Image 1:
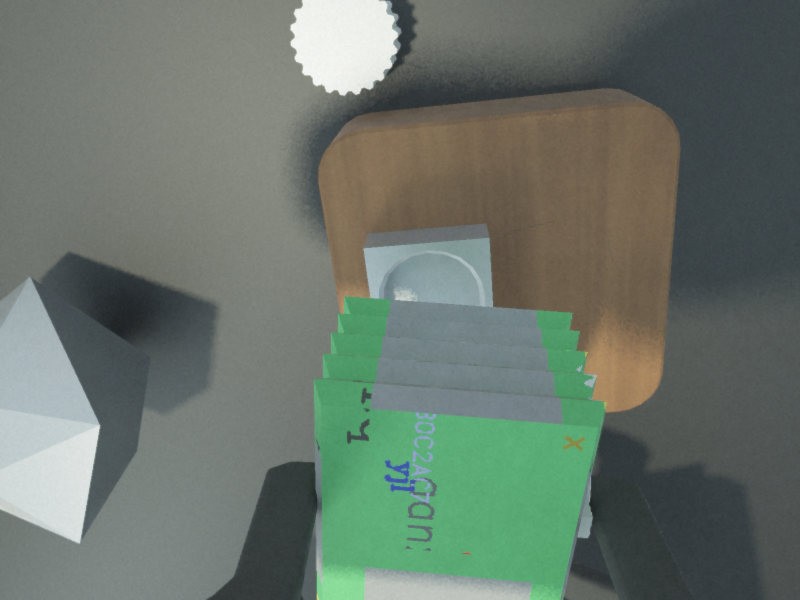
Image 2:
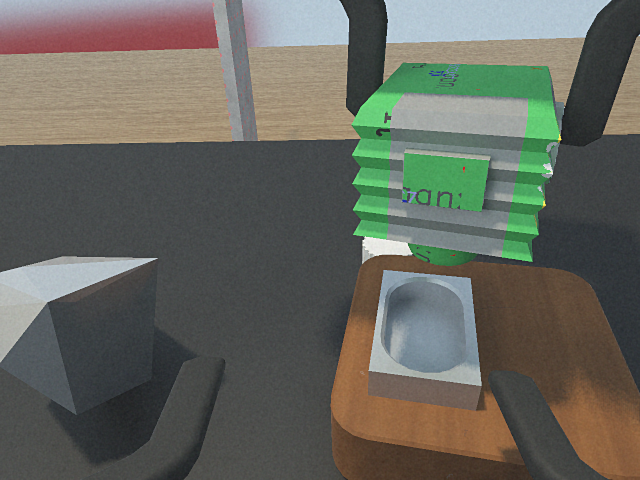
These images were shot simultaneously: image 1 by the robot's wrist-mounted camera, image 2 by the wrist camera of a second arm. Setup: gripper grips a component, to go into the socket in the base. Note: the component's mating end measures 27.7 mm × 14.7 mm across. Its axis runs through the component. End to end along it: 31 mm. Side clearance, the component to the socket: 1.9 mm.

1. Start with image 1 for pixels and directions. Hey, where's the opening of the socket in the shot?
[434, 329]
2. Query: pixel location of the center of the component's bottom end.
[447, 385]
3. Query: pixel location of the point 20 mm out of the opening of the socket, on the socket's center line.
[433, 386]
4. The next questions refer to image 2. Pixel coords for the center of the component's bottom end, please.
[447, 231]
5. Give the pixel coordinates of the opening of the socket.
[425, 319]
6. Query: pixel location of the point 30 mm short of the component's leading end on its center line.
[462, 90]
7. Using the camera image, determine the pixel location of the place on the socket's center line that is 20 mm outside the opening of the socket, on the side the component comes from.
[433, 251]
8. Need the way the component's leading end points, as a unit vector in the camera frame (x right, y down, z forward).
[0.05, 0.84, 0.54]
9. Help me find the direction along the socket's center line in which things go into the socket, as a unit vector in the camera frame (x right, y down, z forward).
[0.04, 0.83, 0.55]
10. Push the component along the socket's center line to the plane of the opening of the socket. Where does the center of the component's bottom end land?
[435, 313]
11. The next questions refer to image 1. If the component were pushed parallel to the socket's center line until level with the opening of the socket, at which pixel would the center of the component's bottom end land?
[446, 317]
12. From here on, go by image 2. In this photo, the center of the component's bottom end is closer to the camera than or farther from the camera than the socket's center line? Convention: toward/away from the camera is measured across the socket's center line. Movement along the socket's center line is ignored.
Farther
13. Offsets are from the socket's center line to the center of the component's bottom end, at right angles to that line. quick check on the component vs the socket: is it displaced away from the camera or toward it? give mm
away from the camera, 2.8 mm
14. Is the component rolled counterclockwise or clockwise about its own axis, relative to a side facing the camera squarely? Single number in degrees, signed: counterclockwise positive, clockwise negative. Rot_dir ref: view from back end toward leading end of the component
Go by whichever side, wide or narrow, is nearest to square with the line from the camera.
-4
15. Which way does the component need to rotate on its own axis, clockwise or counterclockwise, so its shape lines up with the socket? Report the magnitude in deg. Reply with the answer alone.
Counterclockwise, 9°
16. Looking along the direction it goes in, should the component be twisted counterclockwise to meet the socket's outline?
Yes.
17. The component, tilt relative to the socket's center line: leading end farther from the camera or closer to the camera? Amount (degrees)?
Closer, 1°
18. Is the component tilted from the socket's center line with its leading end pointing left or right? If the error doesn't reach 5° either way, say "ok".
ok
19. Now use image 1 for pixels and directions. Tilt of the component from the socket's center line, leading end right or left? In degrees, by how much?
Right, 1°
